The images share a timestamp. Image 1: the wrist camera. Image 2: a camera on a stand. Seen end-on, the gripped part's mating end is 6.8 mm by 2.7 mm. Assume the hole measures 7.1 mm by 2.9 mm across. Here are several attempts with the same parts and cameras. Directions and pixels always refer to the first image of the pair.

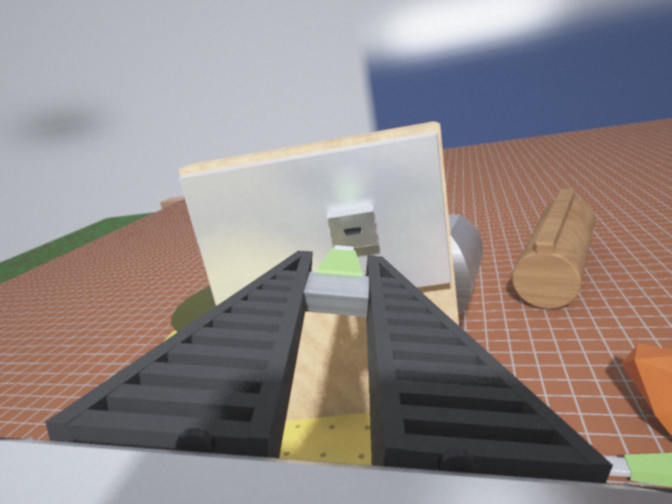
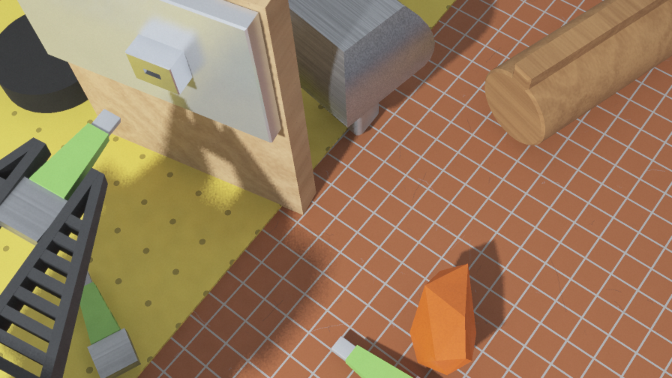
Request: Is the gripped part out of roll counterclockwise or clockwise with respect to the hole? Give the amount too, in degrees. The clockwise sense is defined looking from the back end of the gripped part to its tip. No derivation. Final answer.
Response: Clockwise, 14°

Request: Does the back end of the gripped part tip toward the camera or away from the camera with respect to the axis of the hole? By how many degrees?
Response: Toward, 4°
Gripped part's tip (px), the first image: (344, 249)
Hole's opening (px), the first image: (352, 231)
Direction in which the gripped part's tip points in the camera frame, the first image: [0.07, -0.27, 0.96]

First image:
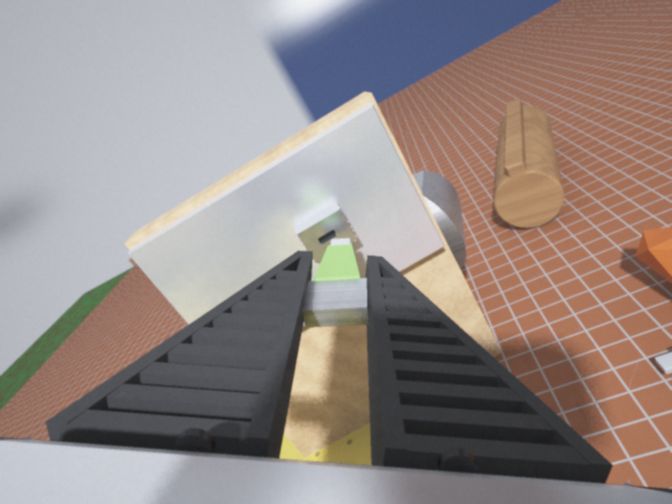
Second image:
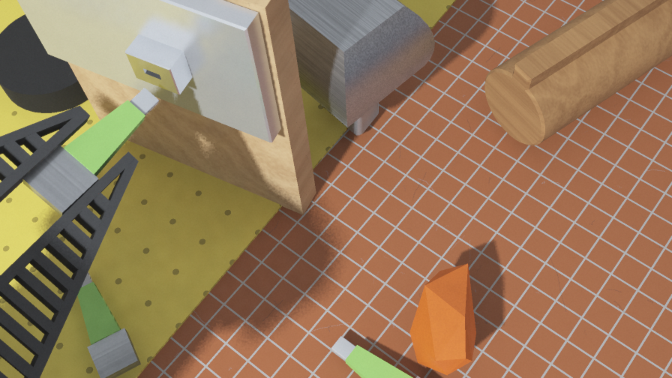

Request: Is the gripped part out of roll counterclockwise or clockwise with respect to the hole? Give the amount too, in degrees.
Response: Clockwise, 25°
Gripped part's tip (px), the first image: (340, 242)
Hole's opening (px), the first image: (327, 237)
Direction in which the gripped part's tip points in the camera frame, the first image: [0.04, -0.39, 0.92]

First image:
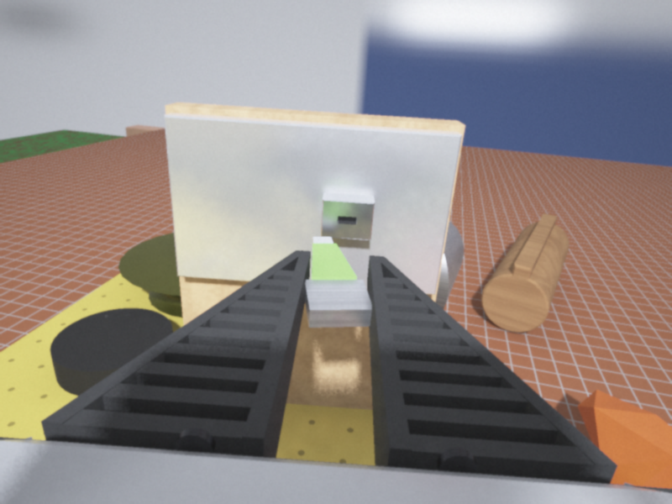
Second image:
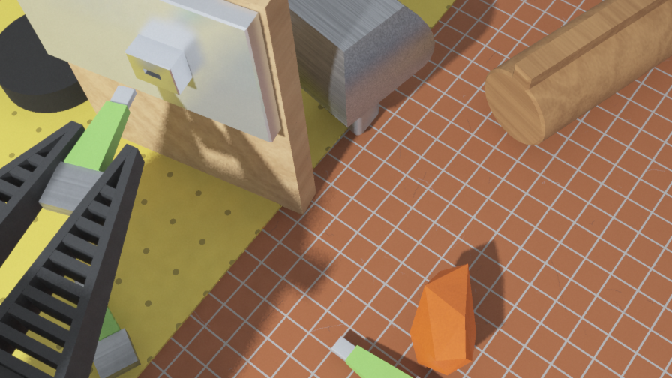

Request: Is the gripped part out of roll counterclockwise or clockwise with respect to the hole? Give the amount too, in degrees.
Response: 0°

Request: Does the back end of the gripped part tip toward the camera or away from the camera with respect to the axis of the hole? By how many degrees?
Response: 0°
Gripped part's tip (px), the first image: (321, 240)
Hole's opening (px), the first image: (347, 220)
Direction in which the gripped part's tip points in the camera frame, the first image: [-0.12, -0.41, 0.91]

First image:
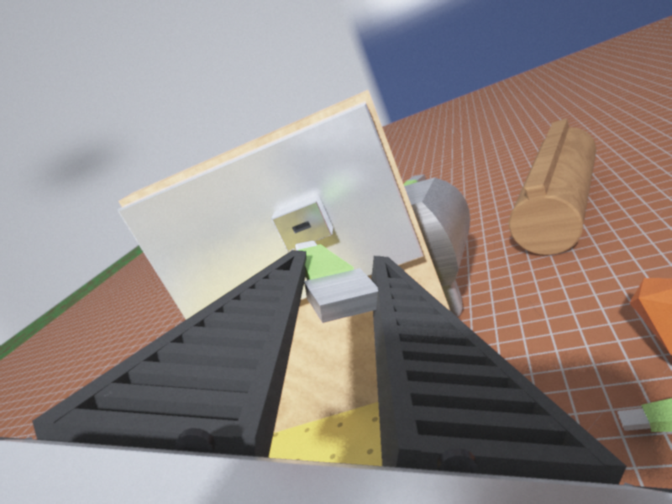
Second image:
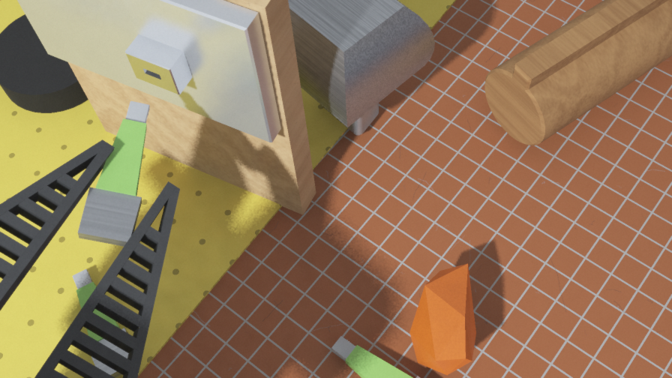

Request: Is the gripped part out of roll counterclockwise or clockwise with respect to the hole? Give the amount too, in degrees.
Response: Clockwise, 17°

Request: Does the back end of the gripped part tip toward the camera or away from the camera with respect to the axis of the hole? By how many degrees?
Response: Toward, 9°
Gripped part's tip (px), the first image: (305, 245)
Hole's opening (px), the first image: (301, 227)
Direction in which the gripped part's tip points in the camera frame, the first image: [-0.29, -0.31, 0.91]
